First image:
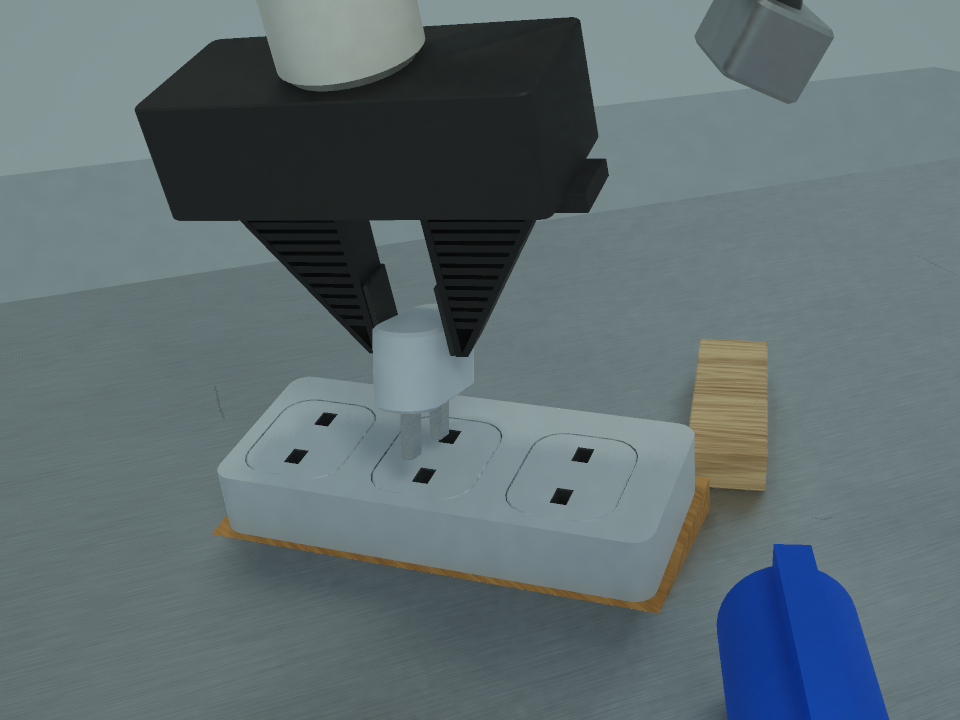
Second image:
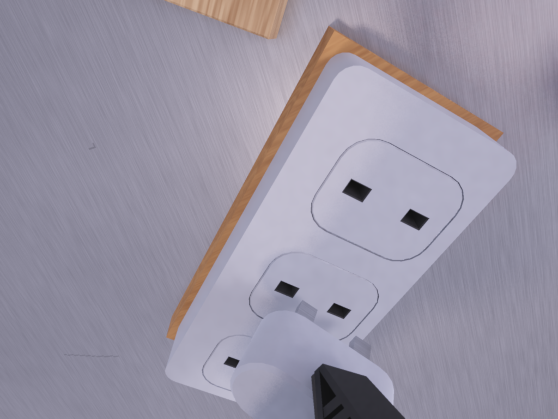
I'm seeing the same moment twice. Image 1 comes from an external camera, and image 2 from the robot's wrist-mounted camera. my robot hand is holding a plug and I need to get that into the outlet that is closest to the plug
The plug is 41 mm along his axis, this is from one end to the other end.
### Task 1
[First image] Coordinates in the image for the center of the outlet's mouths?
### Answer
[437, 455]
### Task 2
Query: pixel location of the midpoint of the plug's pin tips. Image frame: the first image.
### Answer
[425, 446]
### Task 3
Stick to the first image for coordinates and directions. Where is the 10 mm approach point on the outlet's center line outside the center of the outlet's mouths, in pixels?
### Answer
[433, 429]
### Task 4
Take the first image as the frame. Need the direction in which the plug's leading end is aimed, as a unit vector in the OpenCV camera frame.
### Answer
[0.00, 0.97, 0.25]
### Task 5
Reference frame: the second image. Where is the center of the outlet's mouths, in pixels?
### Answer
[313, 300]
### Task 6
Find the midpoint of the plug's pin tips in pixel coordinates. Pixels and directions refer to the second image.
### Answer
[333, 325]
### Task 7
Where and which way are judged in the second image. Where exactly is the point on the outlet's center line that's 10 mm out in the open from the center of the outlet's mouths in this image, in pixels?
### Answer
[315, 320]
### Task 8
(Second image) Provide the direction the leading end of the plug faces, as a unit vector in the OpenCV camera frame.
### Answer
[0.30, -0.37, 0.88]
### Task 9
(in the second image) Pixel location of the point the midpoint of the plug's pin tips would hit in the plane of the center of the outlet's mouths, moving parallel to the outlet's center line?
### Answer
[331, 307]
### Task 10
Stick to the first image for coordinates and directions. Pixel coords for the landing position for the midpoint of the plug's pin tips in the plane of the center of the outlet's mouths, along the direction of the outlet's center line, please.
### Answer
[428, 469]
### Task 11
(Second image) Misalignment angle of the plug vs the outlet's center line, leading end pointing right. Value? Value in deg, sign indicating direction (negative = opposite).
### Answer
15
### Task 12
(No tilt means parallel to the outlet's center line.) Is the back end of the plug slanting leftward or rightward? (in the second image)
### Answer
It slants leftward.
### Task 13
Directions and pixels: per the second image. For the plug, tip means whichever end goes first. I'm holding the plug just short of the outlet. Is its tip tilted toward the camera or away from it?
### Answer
Away from the camera.
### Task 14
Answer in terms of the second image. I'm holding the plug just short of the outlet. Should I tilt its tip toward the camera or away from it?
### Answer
Toward the camera.
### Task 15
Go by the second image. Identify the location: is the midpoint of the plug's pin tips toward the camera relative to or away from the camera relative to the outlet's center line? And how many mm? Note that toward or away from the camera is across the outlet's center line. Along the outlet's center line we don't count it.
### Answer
Away, 4 mm
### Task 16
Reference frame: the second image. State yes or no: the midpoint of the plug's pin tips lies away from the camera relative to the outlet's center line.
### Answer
Yes
